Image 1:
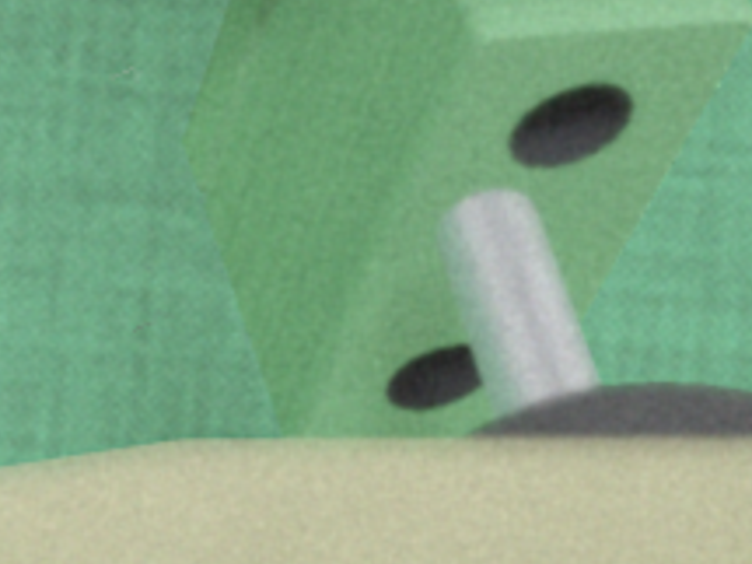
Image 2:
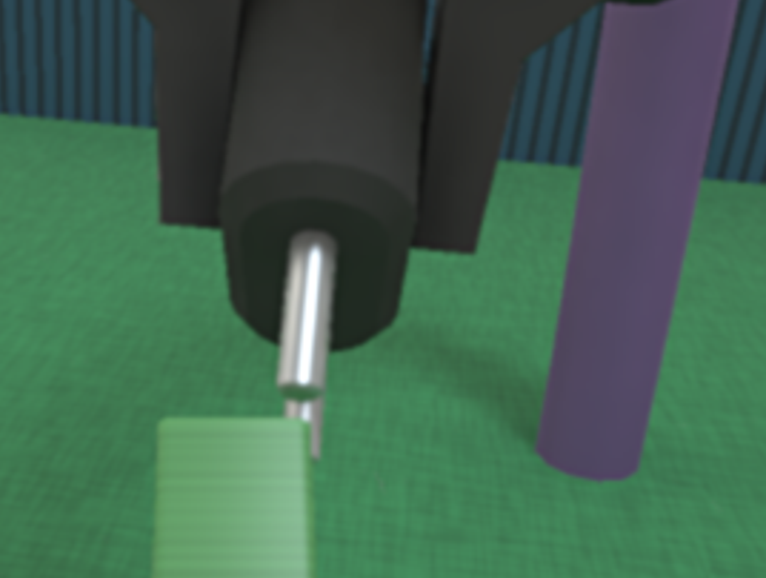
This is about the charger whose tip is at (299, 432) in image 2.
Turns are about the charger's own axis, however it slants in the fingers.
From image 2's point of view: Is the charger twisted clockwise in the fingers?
no
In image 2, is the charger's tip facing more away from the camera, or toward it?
toward
